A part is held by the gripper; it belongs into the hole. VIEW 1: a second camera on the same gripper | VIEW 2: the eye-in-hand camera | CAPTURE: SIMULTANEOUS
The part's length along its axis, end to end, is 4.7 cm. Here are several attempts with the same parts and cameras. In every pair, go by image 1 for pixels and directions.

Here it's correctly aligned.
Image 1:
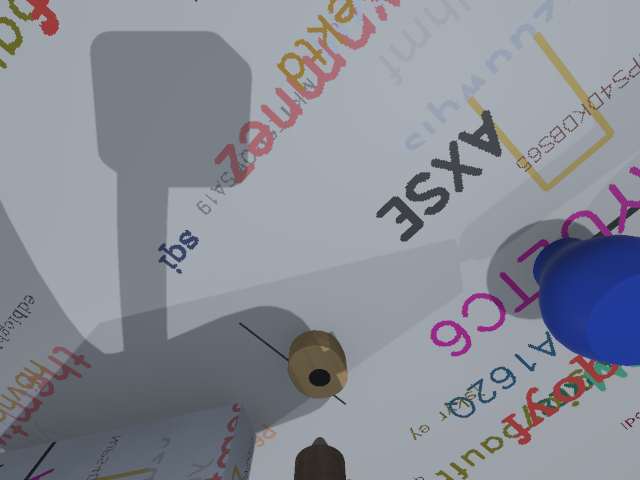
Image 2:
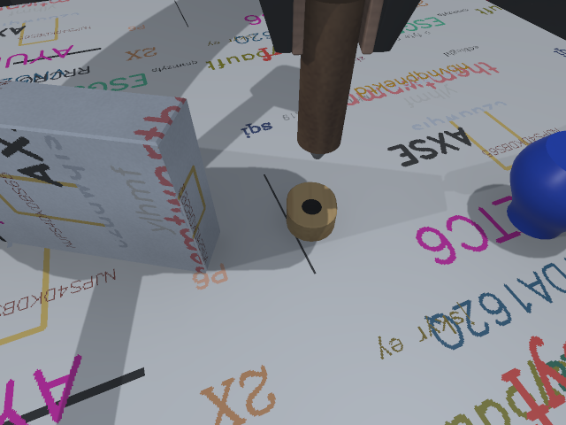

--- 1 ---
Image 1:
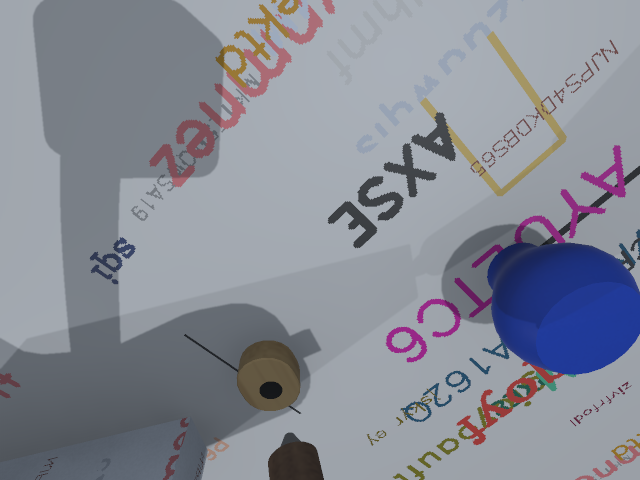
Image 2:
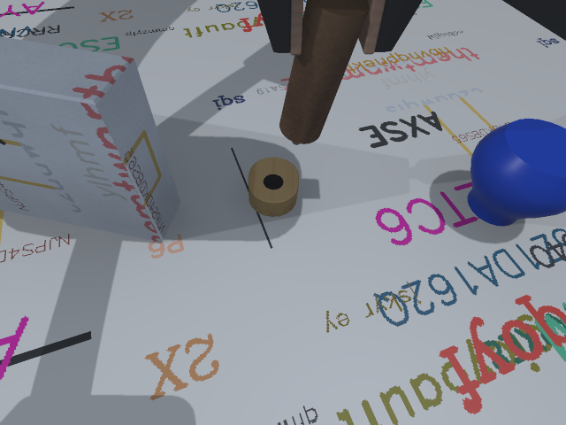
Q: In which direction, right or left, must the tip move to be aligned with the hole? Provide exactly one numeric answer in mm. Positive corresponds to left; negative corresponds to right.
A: 6
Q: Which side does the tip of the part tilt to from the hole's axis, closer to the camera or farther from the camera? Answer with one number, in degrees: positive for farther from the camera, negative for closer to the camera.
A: -3
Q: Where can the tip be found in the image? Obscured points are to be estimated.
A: (289, 435)

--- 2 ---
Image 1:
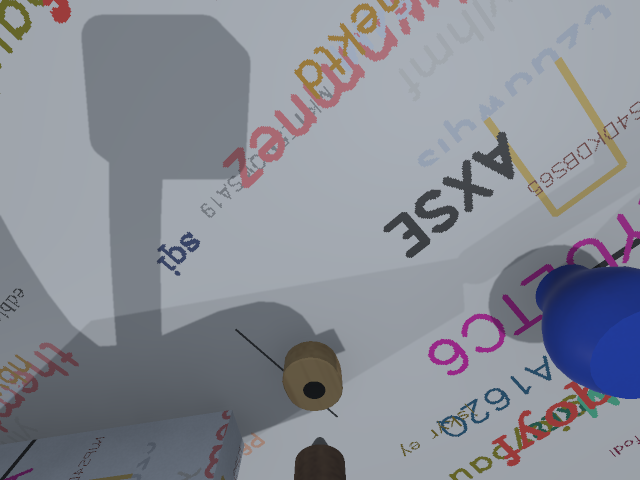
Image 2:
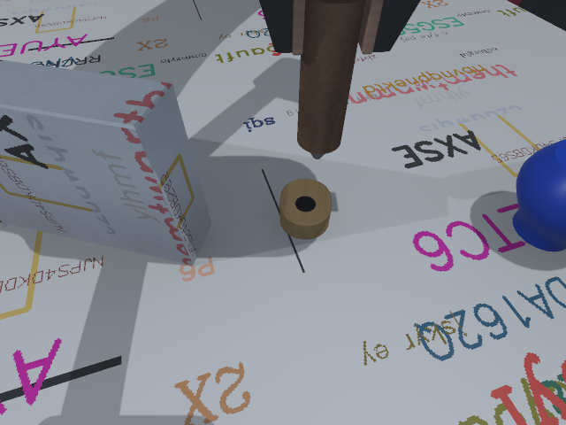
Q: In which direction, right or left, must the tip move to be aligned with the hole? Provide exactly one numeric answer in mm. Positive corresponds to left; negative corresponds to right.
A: 2
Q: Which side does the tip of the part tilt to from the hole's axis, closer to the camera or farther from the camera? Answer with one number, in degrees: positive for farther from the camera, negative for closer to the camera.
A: 0
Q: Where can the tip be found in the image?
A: (319, 440)

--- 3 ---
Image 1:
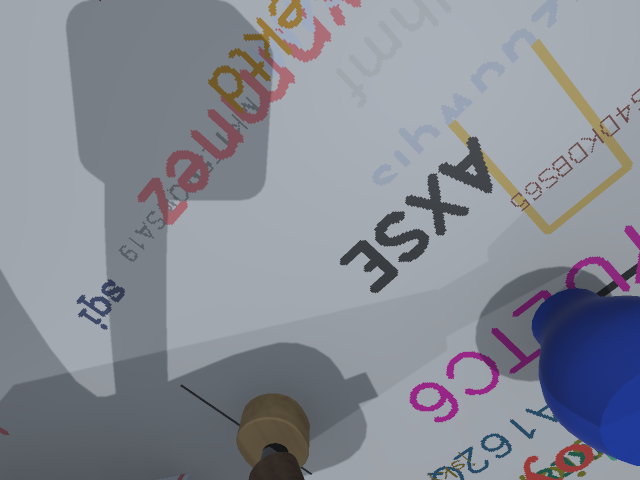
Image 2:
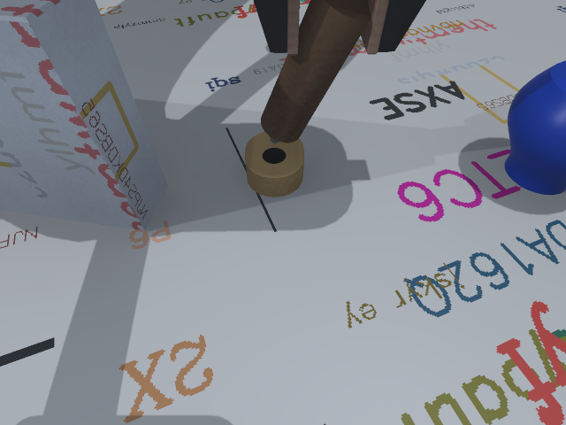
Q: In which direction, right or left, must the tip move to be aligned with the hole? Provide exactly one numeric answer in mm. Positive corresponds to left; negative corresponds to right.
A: -2
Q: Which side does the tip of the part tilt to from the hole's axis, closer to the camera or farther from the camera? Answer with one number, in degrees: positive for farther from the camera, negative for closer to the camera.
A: 4
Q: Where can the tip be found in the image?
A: (267, 451)

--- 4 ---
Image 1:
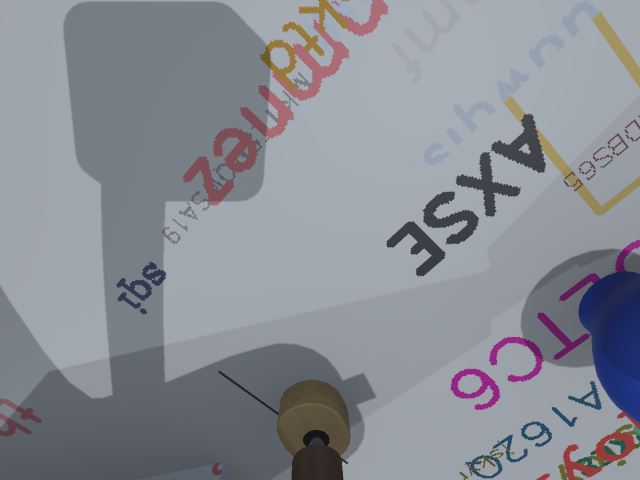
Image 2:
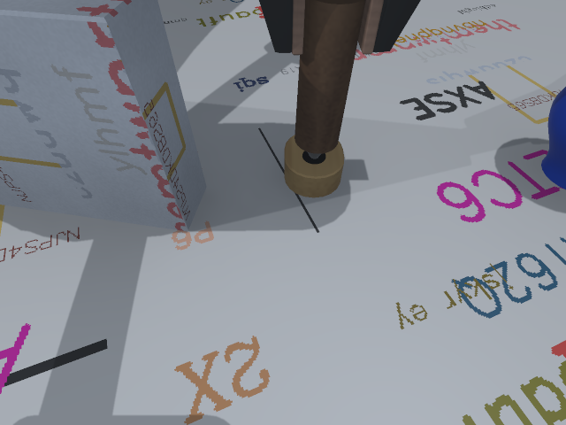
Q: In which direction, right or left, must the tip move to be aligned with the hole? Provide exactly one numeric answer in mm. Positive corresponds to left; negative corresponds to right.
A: 0
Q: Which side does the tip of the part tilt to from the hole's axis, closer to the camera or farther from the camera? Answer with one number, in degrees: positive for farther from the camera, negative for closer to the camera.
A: 0
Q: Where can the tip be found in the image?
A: (316, 441)

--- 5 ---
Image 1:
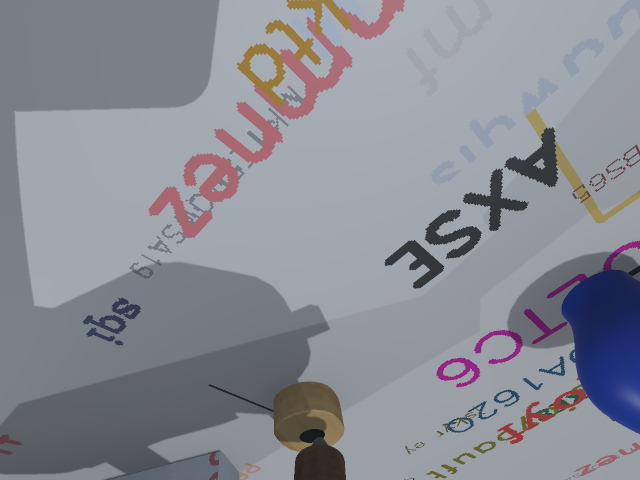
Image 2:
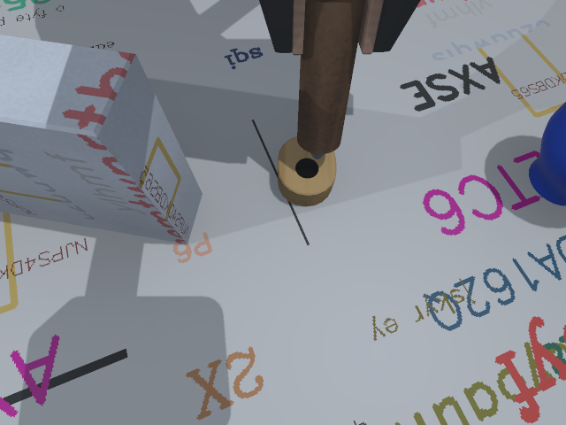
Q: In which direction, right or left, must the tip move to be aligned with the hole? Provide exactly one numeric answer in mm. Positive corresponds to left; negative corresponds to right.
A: 2
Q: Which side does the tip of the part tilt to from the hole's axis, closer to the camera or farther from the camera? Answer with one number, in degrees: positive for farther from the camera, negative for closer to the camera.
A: 15
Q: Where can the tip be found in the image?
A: (319, 440)
